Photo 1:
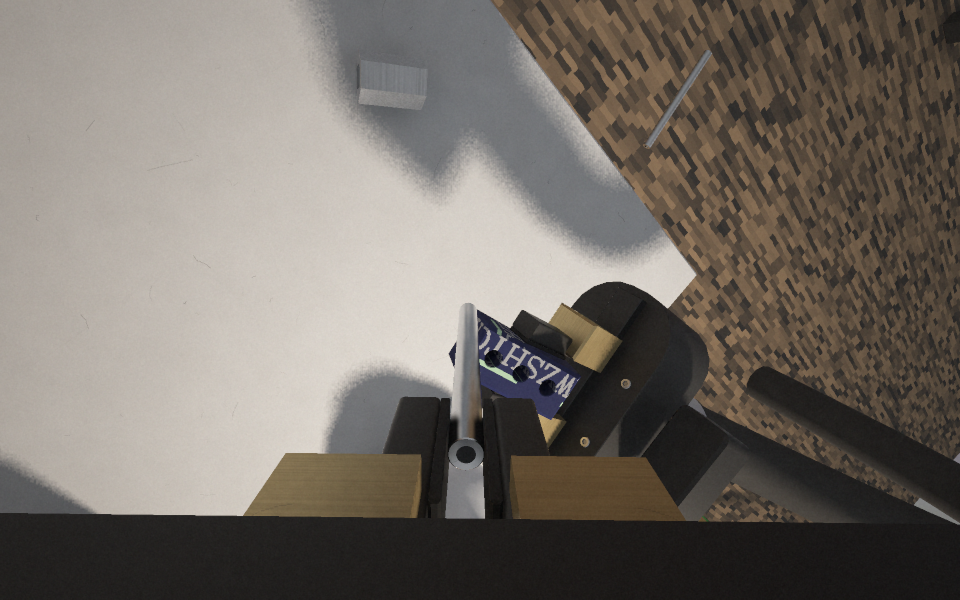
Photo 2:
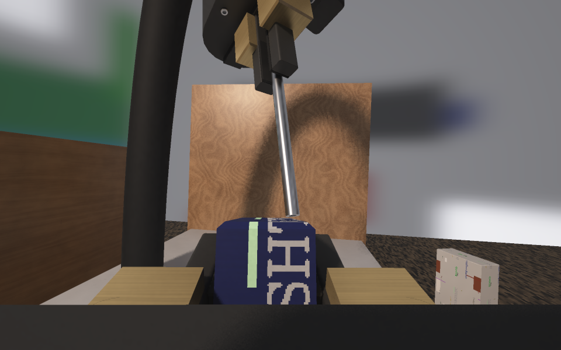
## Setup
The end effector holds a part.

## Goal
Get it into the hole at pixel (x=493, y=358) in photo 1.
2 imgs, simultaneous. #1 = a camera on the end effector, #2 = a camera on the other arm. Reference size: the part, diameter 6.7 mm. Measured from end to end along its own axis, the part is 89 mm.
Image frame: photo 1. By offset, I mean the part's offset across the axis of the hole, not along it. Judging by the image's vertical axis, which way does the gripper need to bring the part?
Down
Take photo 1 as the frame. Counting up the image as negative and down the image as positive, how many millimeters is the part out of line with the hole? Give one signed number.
-21 mm
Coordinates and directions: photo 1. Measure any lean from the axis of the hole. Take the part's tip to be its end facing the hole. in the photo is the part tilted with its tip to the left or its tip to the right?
right
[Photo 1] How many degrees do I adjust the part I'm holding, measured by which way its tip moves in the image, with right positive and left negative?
-11°
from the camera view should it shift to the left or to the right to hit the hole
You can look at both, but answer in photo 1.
to the right
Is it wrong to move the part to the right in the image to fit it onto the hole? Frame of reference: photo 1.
No
